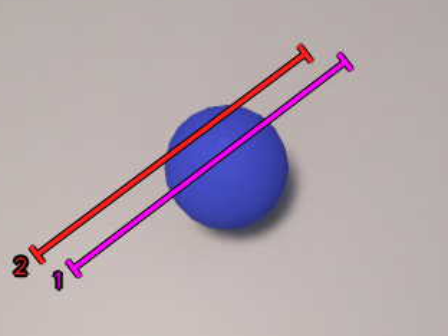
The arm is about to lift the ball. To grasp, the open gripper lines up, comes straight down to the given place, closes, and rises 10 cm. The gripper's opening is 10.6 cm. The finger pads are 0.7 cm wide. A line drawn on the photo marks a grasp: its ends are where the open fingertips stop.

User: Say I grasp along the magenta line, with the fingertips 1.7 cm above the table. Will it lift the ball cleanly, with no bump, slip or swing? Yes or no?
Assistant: Yes
